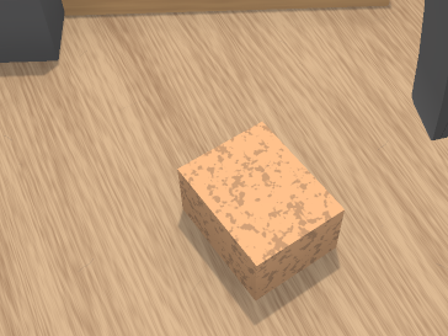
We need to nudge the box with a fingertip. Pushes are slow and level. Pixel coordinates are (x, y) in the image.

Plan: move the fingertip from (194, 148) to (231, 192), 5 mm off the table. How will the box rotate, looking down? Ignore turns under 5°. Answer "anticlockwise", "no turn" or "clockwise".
no turn
